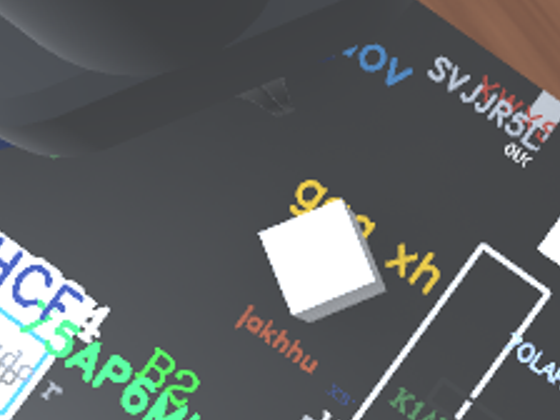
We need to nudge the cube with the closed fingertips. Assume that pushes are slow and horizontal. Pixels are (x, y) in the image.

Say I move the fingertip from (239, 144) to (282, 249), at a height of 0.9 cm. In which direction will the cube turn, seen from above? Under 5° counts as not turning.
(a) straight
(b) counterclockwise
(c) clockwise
b
